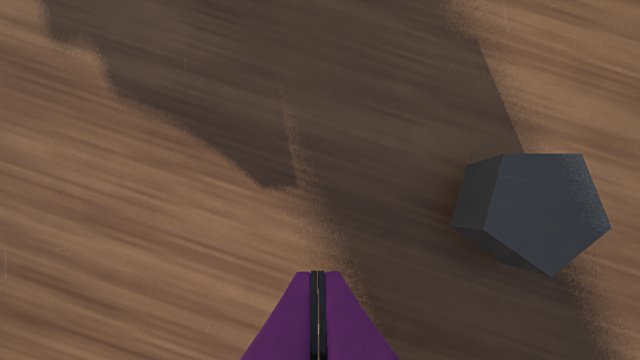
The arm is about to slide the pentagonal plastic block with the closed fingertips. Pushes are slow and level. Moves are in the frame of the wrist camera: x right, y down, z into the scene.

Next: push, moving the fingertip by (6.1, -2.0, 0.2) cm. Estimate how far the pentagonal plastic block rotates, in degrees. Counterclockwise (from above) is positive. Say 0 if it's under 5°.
0

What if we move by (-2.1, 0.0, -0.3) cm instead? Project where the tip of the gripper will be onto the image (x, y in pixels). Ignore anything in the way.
(256, 284)

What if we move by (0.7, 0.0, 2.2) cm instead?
(334, 266)

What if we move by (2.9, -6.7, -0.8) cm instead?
(406, 80)
